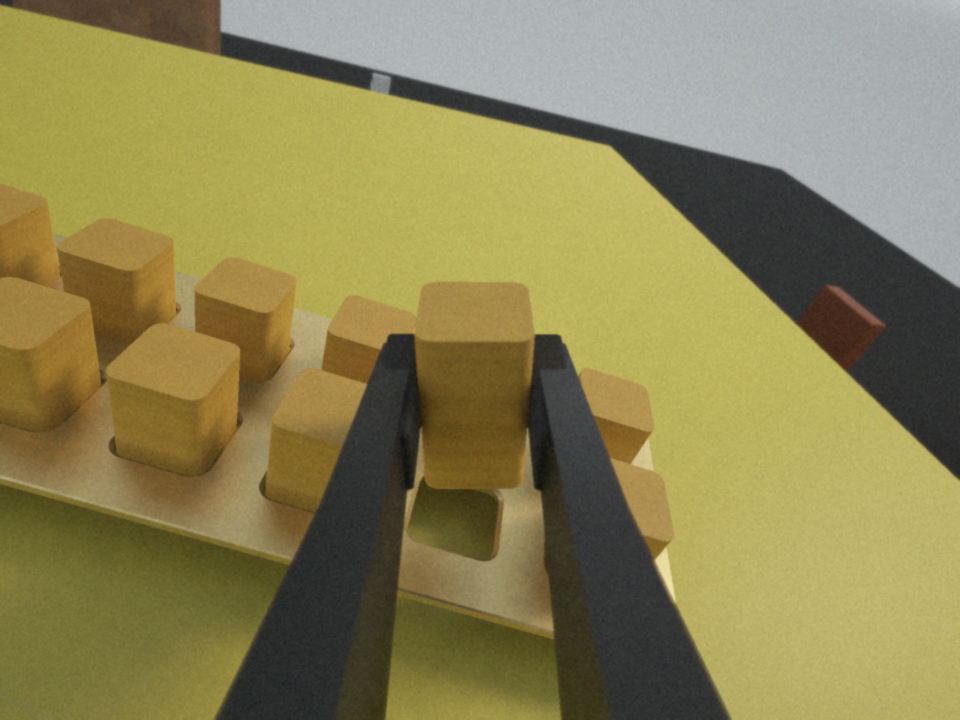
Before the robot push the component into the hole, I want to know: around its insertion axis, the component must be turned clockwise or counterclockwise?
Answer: Clockwise

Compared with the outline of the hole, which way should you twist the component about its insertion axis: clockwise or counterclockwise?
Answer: Twist it clockwise.

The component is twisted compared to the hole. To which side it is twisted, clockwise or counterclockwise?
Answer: Counterclockwise

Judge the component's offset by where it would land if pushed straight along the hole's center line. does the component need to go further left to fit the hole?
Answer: no

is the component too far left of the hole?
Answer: yes

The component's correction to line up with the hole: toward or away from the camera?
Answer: Away

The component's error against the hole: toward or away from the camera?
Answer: Toward

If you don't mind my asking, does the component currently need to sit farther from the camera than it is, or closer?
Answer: farther

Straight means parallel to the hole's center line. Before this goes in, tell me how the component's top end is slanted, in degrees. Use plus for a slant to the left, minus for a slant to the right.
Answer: +16°

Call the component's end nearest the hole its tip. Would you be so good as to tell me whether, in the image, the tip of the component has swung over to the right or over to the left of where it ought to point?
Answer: It has swung 16° over to the right.
